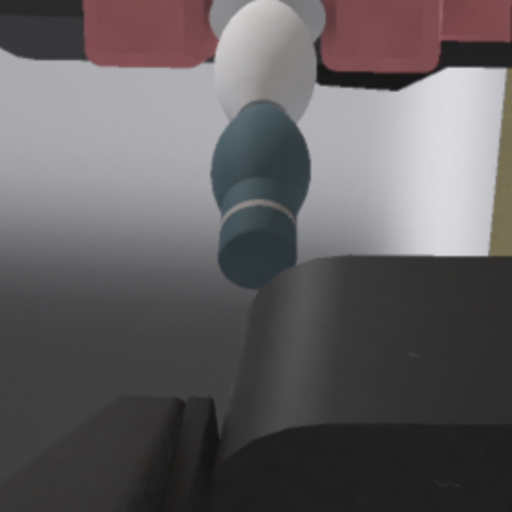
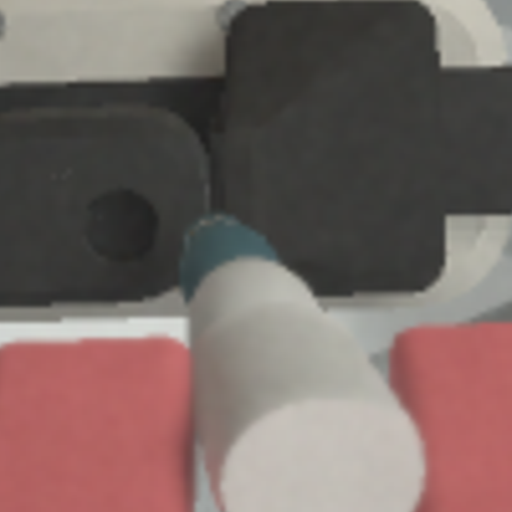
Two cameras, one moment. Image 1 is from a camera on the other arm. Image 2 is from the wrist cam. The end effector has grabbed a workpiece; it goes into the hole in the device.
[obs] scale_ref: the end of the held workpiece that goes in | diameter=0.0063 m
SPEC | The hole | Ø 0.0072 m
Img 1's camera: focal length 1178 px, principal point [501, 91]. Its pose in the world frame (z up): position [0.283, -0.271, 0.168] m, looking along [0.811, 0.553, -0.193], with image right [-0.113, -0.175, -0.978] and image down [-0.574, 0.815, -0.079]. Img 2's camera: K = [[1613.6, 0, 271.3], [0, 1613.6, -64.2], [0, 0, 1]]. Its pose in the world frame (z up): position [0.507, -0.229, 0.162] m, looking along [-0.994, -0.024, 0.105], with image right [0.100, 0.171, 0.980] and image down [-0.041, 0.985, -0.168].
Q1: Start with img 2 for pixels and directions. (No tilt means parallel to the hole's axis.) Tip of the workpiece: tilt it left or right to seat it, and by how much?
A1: Right by 7°
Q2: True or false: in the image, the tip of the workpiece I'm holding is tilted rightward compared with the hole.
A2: False
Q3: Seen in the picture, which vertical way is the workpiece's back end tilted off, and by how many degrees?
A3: Down, 3°
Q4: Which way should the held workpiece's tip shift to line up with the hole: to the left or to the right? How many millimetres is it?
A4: Left, 10 mm
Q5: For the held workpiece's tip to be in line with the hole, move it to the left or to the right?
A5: Left
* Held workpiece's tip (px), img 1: [257, 261]
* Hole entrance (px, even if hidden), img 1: [371, 349]
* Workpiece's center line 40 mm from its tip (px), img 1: [267, 26]
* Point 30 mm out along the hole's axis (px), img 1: [391, 112]
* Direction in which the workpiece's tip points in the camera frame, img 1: [0.15, 0.52, -0.84]
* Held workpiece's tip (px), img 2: [215, 245]
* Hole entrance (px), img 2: [120, 227]
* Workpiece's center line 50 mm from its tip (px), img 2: [291, 411]
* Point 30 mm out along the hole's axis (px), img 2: [90, 283]
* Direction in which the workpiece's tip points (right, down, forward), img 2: [-0.13, -0.02, 0.99]
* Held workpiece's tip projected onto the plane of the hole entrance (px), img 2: [217, 228]
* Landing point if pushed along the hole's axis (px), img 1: [238, 353]
